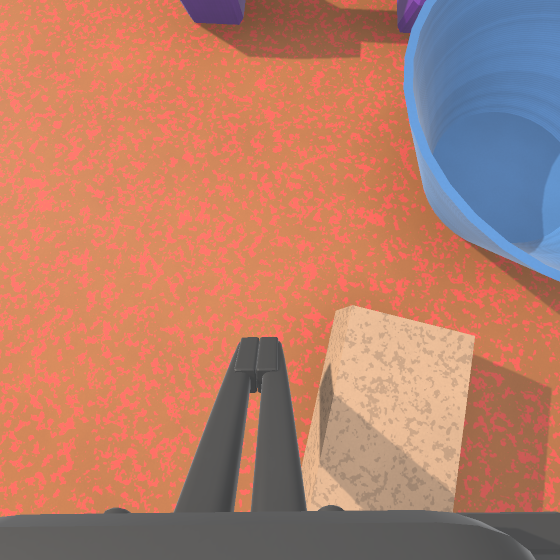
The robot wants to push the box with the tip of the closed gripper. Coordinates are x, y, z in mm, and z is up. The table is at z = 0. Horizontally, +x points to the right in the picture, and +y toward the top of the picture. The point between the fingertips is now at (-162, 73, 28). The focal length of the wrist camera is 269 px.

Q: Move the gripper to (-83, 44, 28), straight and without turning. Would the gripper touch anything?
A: Yes

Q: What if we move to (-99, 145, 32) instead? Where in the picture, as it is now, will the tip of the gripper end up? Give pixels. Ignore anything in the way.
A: (399, 186)

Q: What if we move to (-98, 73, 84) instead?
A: (531, 366)

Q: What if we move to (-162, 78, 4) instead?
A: (264, 334)

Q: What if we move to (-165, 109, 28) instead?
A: (253, 265)

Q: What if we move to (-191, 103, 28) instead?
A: (195, 277)

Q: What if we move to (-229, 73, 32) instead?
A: (97, 348)
